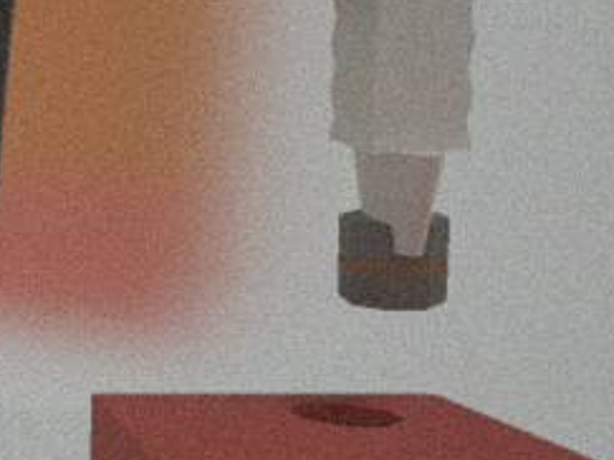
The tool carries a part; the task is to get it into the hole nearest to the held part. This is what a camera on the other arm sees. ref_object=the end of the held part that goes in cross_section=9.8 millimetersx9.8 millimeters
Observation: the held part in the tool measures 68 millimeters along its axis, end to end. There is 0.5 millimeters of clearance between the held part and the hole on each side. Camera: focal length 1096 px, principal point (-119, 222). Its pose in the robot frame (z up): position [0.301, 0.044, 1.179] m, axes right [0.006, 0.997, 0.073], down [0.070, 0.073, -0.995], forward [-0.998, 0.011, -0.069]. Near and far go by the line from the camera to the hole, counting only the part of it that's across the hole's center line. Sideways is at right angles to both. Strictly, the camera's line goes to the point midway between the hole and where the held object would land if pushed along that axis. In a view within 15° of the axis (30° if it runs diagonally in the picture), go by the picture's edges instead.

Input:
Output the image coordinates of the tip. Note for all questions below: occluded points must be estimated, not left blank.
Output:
(390, 299)
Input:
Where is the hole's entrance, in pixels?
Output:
(344, 414)
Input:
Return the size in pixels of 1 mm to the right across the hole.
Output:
10.2
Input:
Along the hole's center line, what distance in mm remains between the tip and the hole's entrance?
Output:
12.3 mm
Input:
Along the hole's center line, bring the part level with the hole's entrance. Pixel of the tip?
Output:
(387, 413)
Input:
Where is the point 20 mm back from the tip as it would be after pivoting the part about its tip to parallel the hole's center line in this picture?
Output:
(396, 111)
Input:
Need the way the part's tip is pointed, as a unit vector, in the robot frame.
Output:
[-0.10, 0.12, -0.99]
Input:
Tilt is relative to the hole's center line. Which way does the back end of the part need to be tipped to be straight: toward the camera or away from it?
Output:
The back end needs to be tipped away from the camera.
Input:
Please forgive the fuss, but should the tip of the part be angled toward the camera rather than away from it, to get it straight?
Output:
Yes
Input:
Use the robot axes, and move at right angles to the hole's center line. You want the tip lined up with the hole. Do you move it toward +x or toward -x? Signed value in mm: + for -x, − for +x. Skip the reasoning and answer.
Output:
-0.4
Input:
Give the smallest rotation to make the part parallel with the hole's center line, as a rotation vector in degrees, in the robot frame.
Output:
[-3, -7, 0]
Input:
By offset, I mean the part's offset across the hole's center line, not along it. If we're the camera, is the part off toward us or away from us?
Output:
away from us
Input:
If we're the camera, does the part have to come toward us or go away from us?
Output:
toward us
